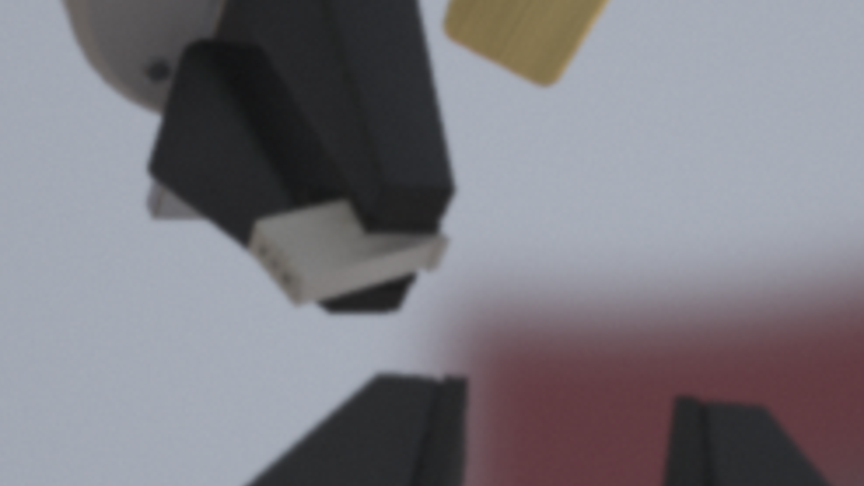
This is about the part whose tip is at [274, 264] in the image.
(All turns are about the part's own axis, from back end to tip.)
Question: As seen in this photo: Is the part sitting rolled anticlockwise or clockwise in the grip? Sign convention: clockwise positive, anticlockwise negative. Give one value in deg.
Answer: 0
